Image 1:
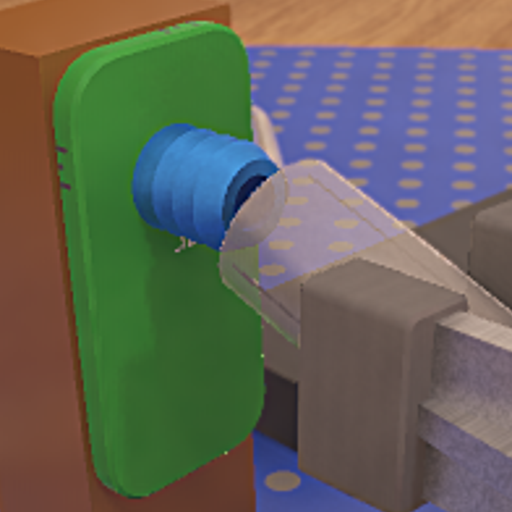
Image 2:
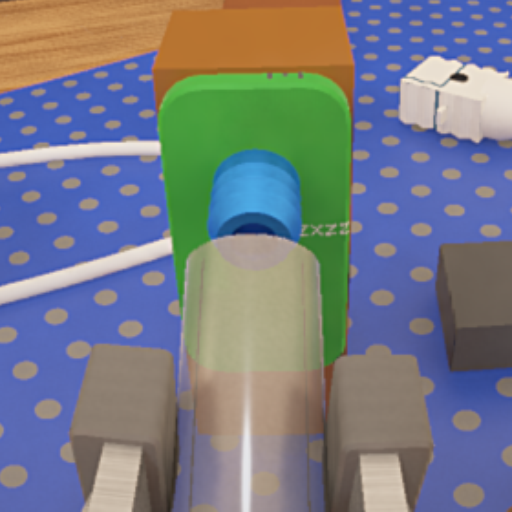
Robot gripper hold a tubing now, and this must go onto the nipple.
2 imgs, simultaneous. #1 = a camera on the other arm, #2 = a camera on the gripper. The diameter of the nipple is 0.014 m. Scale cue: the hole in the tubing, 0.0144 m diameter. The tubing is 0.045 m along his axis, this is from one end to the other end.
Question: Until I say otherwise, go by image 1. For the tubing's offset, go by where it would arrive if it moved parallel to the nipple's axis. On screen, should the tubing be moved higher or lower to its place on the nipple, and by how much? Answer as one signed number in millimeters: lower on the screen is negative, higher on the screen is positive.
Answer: +1.7 mm

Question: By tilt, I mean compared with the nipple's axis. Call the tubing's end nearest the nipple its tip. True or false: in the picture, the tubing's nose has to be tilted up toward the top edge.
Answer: False

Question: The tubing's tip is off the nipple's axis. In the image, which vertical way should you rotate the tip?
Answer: Down

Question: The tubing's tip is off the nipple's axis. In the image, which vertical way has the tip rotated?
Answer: Up

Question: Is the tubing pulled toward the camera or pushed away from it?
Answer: pushed

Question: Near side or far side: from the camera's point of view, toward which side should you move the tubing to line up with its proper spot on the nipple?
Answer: Near side

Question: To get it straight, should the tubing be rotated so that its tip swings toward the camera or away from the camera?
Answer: Away from the camera
